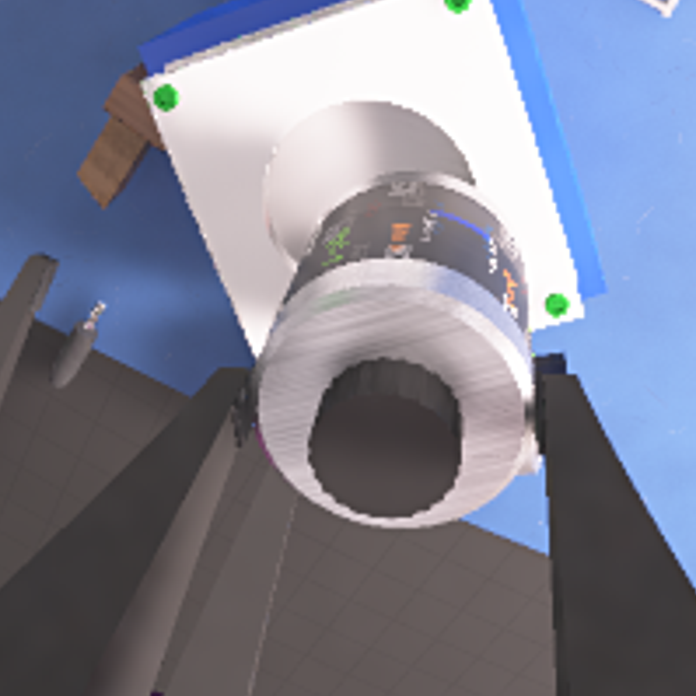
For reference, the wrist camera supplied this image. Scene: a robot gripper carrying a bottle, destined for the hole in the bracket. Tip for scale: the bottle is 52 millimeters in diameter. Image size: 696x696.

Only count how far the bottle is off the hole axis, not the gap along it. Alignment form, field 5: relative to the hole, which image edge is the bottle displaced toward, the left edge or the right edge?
Right edge
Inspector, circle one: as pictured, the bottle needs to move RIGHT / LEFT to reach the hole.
Left
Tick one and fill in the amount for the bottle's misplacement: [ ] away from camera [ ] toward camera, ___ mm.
Away from camera, 8.9 mm
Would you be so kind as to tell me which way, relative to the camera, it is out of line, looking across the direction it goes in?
Away from the camera
